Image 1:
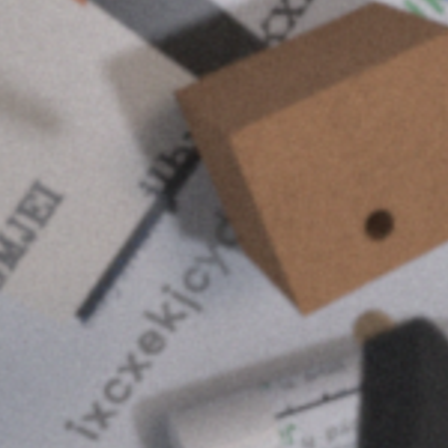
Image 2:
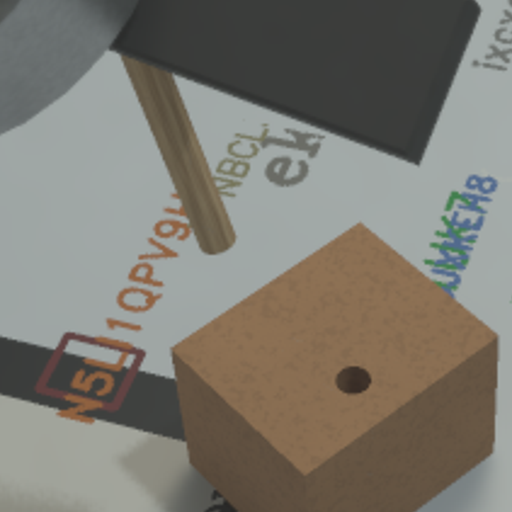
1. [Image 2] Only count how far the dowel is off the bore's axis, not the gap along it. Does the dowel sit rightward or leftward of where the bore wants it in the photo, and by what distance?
Leftward, 19.0 mm

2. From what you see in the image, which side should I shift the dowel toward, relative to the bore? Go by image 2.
The right

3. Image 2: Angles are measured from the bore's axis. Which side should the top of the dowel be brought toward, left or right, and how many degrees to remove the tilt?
Right, 12°

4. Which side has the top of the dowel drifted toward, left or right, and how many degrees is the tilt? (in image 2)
Left, 12°

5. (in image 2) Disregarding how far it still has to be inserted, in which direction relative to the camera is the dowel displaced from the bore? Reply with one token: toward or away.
toward

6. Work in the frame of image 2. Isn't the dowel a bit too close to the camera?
Yes

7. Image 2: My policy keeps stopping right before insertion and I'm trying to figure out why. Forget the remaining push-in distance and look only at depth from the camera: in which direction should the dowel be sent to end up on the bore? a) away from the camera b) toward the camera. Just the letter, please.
a

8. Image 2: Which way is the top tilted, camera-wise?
Away from the camera.

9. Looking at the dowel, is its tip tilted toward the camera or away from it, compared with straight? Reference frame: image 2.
toward

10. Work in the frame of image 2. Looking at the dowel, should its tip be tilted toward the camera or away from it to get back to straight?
away
